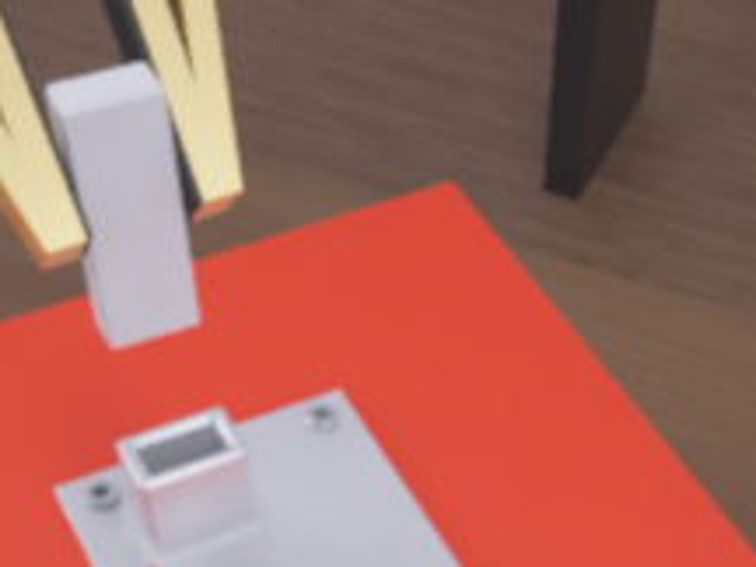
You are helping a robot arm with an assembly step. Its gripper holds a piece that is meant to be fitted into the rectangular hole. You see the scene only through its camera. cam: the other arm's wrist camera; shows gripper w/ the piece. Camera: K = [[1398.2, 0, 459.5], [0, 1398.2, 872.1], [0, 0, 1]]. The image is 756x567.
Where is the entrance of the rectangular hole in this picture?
[182, 445]
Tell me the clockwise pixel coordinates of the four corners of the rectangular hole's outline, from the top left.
[132, 445], [214, 417], [231, 445], [149, 474]
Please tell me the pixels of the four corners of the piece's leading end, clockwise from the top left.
[102, 327], [181, 303], [195, 325], [115, 349]
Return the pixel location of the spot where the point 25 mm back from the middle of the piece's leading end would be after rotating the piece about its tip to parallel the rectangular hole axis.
[104, 118]
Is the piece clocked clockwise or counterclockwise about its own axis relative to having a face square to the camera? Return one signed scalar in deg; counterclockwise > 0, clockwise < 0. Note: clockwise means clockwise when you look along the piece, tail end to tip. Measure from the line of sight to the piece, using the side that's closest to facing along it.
+14
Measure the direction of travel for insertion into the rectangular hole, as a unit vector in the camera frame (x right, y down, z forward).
[-0.02, 0.49, 0.87]
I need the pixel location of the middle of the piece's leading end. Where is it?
[149, 326]
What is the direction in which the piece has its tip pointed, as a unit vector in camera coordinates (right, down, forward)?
[-0.03, 0.51, 0.86]
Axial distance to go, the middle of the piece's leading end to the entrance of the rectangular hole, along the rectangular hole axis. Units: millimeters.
19.1 mm
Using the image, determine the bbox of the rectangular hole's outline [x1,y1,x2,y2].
[132, 417, 231, 474]
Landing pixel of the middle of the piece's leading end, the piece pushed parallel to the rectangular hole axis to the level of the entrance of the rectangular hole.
[175, 450]
